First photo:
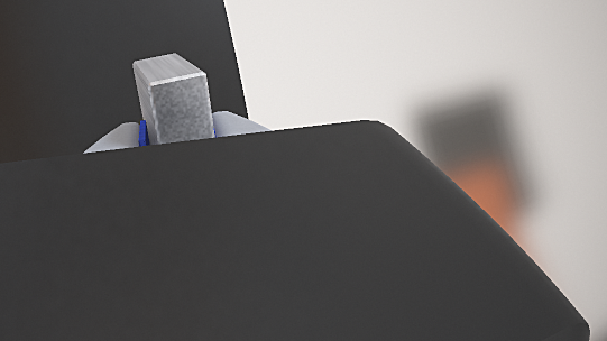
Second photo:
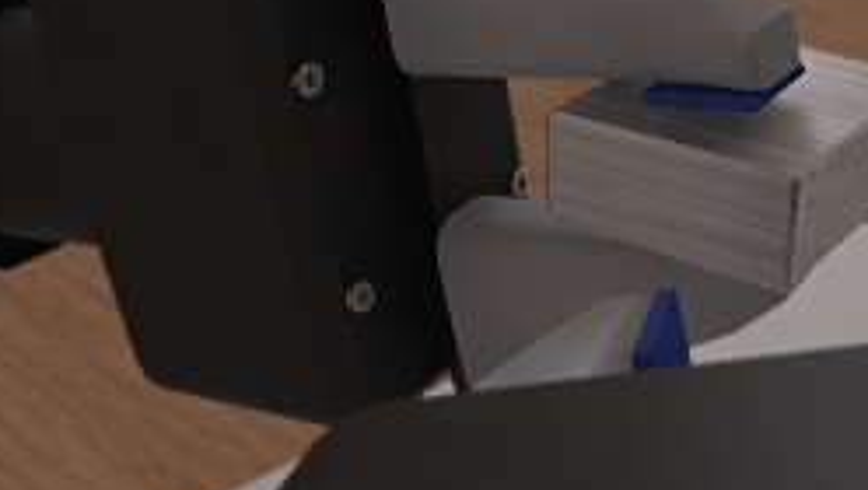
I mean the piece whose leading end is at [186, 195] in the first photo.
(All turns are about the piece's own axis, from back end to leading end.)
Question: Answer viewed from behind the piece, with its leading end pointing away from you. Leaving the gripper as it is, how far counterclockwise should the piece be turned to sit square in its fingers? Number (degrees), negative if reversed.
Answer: -10

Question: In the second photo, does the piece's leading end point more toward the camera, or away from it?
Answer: toward
